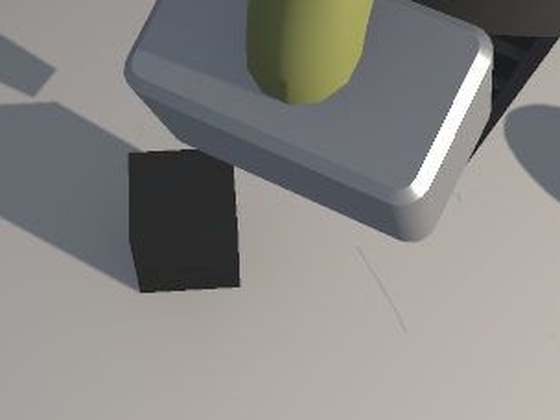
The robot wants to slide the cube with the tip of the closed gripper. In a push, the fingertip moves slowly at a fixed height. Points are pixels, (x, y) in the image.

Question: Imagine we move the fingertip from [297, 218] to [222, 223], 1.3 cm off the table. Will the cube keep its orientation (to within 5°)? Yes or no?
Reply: Yes
